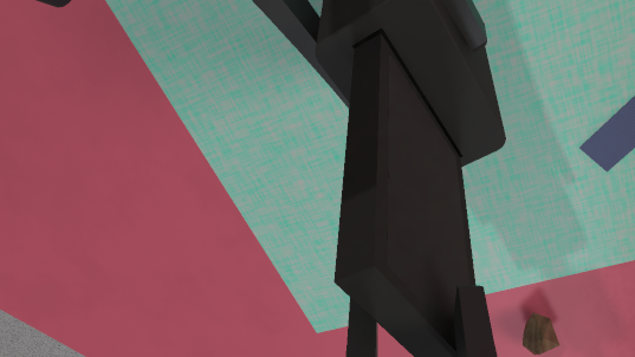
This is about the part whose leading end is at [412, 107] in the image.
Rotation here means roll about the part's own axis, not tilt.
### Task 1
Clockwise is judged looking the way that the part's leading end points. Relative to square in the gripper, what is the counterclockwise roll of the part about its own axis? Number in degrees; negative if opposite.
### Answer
31
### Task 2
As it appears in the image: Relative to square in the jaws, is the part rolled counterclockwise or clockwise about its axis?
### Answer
Counterclockwise
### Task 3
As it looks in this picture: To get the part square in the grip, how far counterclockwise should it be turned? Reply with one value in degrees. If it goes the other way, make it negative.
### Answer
-31
